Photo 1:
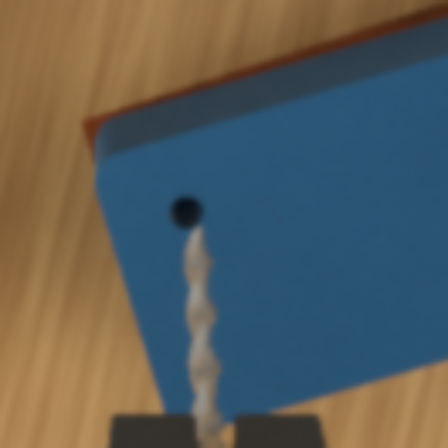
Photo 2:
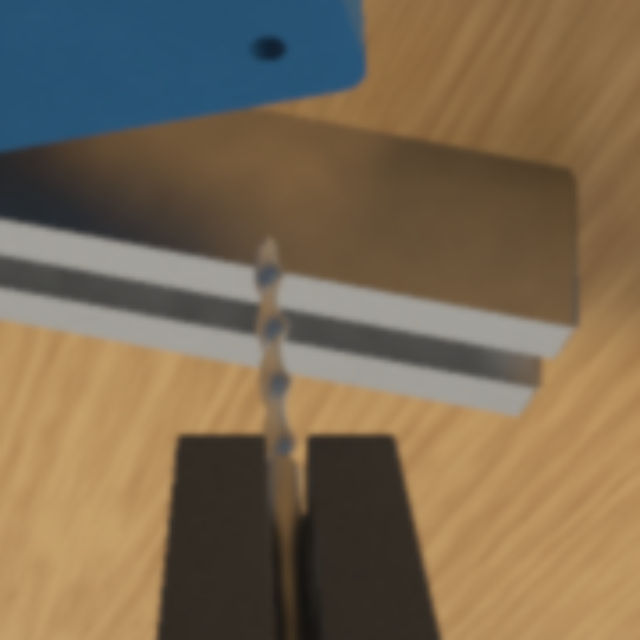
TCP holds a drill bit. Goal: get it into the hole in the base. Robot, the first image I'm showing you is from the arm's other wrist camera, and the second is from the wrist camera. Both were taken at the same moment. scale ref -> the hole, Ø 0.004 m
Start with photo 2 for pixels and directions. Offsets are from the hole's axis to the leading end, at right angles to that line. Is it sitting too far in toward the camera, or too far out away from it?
Too far out away from it
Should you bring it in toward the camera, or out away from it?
In toward the camera
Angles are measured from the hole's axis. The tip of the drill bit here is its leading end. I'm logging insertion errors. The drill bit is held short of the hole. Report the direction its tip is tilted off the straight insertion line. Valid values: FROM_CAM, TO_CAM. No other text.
FROM_CAM
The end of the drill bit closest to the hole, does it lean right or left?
It leans left.
